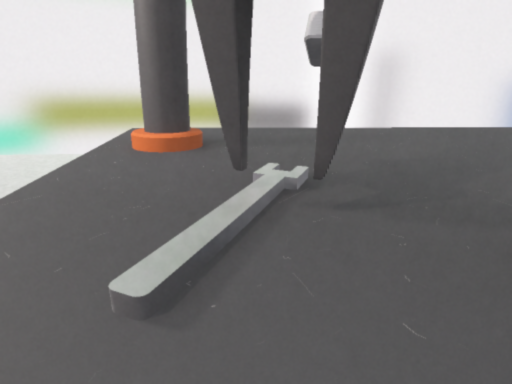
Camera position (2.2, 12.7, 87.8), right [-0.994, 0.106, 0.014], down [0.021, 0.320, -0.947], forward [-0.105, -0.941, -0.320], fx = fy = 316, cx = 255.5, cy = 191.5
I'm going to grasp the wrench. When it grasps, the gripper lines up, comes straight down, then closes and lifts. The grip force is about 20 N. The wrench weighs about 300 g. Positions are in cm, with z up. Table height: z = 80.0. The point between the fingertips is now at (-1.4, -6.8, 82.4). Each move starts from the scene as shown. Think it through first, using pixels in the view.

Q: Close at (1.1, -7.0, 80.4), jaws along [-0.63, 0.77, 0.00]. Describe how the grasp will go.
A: Open fingertips: (215, 193) and (264, 211)
Their height above the table: 0.4 cm
Way in: clear.
The fingers overlap it by 0.6 cm from their tips.
They meet a corner or a slope.
That's too steep for friction to hold.
Answer: It slips out of the fingers as they lift.

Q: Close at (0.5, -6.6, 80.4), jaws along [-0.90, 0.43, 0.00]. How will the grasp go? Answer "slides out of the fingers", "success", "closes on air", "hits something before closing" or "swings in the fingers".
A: Open fingertips: (214, 198) and (282, 207)
Their height above the table: 0.4 cm
Way in: clear.
The fingers overlap it by 0.5 cm from their tips.
Width at the pads: 1.6 cm
Once gripped, the pads press on it head-on.
Weight: about 300 g
Center of mass: (248, 202), 0.0 cm horizontally from the middle of where it's gripped
The pads can hold that.
Answer: success
